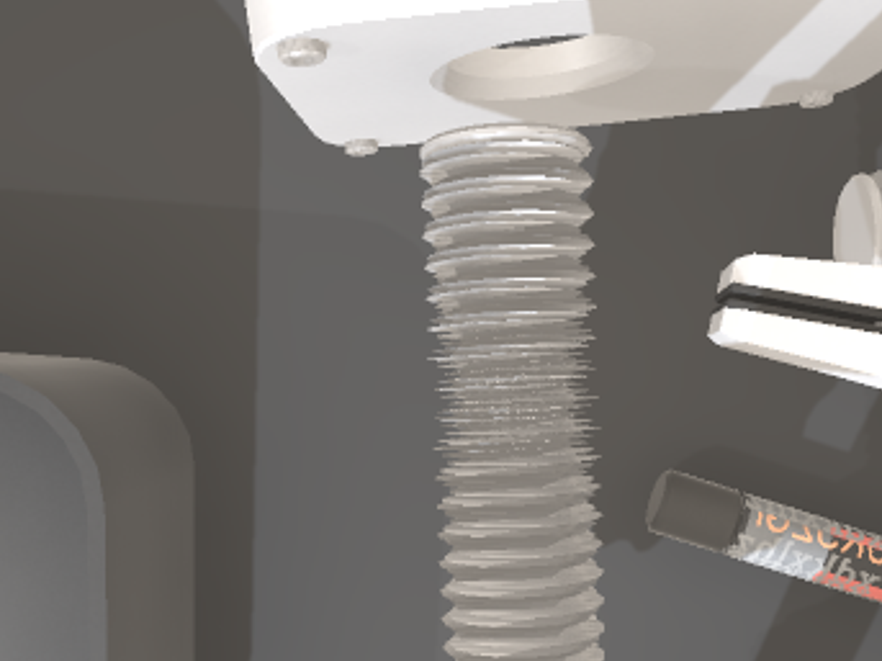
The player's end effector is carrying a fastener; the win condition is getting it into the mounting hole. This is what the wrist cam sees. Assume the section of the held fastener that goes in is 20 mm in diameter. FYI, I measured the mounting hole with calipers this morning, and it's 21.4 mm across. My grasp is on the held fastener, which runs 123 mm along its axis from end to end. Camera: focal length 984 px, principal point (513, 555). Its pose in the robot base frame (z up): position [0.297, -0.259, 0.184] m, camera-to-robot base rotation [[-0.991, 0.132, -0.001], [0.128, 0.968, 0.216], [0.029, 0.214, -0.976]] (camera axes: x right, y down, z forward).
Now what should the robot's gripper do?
Tilt the fastener's rear end 3.6° to the right and 3.3° further from the camera, pivoting on its tip. Shift the fastener 5 mm to the right and 2 mm further from the camera. Then guide it straight in.
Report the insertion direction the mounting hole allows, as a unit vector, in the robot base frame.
[-0.02, -1.00, 0.00]
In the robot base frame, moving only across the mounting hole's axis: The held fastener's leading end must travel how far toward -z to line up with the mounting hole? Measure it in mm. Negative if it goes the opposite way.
2
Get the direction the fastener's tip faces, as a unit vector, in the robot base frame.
[-0.09, -0.99, -0.05]
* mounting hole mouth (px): (541, 70)
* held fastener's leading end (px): (504, 144)
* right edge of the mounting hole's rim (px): (636, 59)
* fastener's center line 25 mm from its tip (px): (513, 368)
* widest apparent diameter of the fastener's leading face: 159 px
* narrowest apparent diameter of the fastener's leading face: 40 px
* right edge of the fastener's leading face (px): (584, 140)
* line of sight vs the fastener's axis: 76.6°
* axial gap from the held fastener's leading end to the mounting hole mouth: 8 mm
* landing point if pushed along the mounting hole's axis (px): (497, 71)
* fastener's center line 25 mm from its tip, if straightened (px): (527, 367)
